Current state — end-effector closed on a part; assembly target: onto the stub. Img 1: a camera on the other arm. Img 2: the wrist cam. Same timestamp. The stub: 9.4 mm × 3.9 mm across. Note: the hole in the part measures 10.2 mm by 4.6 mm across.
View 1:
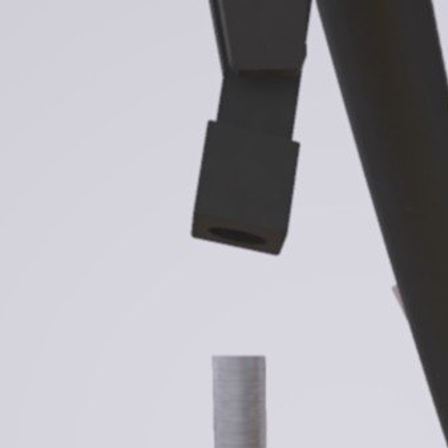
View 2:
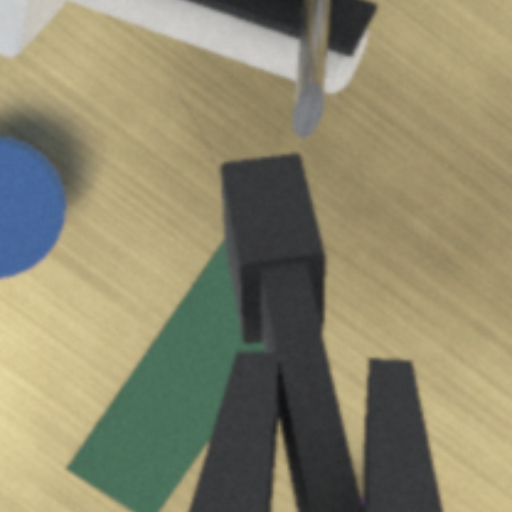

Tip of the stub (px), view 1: (238, 356)
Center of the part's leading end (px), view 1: (238, 236)
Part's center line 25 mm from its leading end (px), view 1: (258, 98)
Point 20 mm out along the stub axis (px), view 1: (236, 238)
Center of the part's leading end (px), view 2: (261, 198)
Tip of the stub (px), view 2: (308, 110)
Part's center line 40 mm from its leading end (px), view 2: (321, 477)
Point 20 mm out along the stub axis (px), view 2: (301, 202)
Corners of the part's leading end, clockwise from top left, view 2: (219, 160), (300, 150), (300, 232), (224, 242)
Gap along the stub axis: 0.020 m
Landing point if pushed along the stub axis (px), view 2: (271, 108)
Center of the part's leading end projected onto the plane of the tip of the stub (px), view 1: (240, 355)

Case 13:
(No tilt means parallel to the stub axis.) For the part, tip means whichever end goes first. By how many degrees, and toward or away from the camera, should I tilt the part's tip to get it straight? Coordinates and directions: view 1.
14 degrees, away from the camera.

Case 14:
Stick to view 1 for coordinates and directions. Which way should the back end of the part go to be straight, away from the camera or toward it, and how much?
Toward the camera, 14 degrees.

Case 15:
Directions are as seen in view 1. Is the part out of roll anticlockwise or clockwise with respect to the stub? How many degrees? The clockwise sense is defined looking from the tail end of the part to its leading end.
Anticlockwise, 13 degrees

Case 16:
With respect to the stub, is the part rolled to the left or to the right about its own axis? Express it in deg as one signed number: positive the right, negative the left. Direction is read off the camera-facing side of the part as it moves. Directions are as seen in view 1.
13

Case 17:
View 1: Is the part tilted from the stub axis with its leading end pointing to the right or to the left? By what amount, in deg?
Left, 9 degrees

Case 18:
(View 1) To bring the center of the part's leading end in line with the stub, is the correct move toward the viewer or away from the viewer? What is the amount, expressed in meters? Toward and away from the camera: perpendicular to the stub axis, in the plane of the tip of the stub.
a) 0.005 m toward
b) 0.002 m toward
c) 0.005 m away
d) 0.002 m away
c

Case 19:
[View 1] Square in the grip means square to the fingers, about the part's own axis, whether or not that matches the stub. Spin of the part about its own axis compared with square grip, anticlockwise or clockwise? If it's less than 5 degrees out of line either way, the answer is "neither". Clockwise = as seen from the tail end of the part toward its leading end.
neither

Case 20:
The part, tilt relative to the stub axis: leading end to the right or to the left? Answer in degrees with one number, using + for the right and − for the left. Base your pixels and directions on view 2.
-14

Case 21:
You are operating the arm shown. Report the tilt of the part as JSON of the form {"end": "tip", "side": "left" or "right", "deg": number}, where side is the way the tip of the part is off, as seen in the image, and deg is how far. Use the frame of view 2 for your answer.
{"end": "tip", "side": "left", "deg": 14}
